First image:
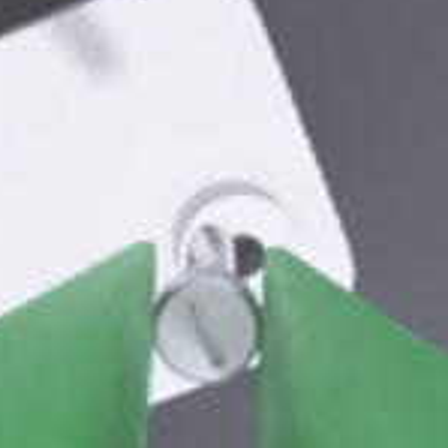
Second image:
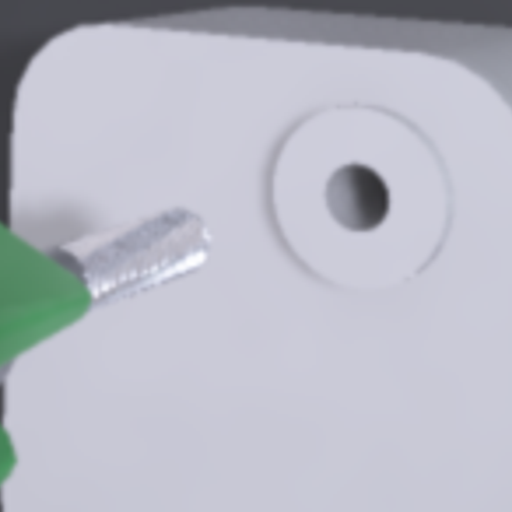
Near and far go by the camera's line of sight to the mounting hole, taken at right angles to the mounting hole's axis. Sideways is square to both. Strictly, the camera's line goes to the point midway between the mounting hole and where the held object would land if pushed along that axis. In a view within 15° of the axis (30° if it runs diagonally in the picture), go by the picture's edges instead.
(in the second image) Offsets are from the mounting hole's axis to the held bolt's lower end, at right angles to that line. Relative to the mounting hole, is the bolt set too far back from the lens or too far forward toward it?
Too far back from the lens, 7.5 mm.
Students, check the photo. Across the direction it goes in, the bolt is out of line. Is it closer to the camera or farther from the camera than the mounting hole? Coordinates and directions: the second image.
Farther
